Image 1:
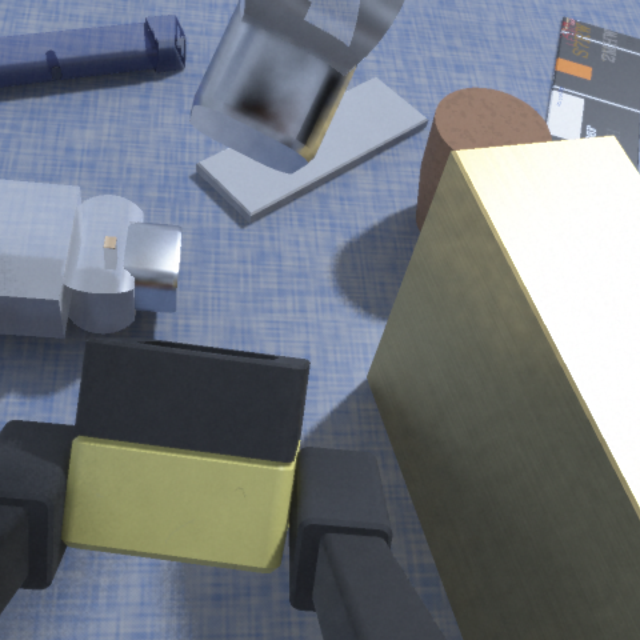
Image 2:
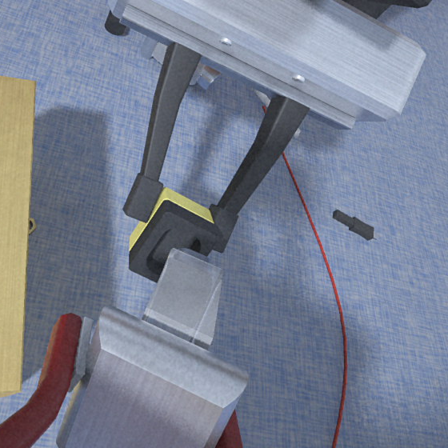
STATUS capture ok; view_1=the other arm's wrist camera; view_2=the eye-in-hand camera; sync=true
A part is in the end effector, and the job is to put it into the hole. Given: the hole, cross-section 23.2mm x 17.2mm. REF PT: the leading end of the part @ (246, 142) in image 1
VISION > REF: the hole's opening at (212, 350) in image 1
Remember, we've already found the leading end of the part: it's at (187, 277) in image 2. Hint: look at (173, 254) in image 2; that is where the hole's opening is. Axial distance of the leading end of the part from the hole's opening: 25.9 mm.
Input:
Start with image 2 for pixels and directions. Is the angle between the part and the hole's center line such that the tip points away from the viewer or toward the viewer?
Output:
away
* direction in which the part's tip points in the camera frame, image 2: [0.25, -0.21, 0.94]
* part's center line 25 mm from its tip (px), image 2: (174, 318)
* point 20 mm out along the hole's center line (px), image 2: (177, 286)
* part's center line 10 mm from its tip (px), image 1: (280, 67)
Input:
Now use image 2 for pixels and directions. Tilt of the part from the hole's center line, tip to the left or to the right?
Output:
right
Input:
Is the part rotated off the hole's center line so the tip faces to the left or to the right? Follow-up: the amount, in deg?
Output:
14° right
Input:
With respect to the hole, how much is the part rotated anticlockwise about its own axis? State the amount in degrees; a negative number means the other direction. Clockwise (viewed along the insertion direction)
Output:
12
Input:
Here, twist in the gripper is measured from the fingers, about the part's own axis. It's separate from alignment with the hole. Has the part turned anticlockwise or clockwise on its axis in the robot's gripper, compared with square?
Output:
anticlockwise
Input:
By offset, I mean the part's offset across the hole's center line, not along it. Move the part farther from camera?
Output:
Yes
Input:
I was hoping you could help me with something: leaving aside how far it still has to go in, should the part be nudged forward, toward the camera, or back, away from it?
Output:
back
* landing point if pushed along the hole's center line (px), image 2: (180, 237)
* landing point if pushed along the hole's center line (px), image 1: (218, 353)
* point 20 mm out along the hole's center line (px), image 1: (231, 198)
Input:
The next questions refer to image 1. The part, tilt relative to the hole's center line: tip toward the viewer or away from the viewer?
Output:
away
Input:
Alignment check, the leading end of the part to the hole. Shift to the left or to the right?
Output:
left
